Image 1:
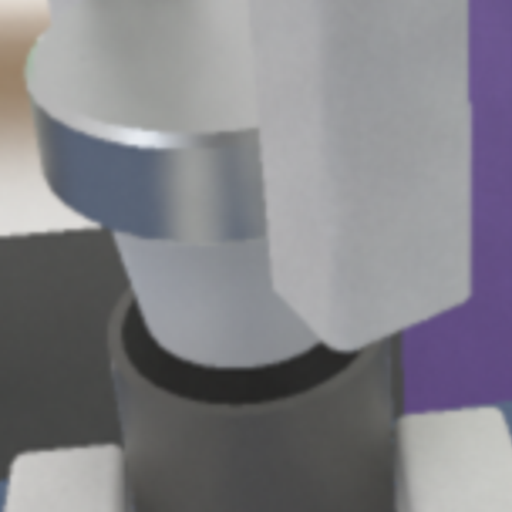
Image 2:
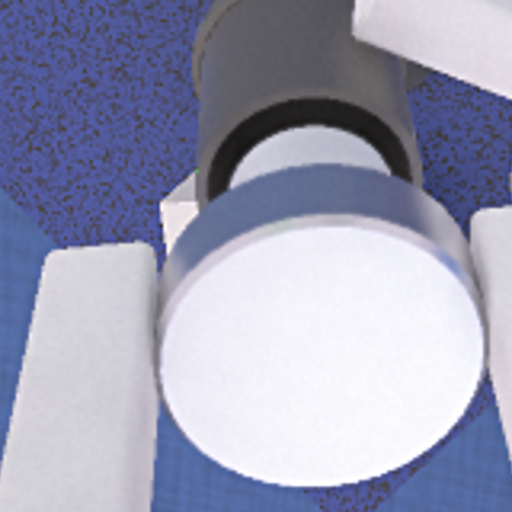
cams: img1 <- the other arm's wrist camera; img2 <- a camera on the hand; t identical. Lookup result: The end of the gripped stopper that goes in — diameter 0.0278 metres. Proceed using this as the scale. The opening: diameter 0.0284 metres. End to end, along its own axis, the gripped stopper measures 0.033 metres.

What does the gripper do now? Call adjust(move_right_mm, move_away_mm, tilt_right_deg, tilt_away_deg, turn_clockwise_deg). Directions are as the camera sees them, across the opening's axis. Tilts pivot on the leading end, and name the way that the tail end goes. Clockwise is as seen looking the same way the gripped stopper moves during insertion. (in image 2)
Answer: adjust(0.0, 0.0, 0, 0, 0)
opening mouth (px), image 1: (247, 319)
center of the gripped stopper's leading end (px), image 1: (245, 301)
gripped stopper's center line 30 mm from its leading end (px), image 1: (221, 64)
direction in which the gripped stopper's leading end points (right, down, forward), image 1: [0.05, 0.87, 0.49]
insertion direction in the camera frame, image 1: [0.05, 0.87, 0.49]
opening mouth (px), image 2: (310, 187)
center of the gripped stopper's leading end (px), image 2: (311, 197)
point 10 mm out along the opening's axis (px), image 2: (313, 229)
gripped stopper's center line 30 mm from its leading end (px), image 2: (322, 345)
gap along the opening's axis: 3 mm
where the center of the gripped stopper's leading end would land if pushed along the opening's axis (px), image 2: (310, 187)
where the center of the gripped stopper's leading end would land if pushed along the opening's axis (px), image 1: (247, 319)
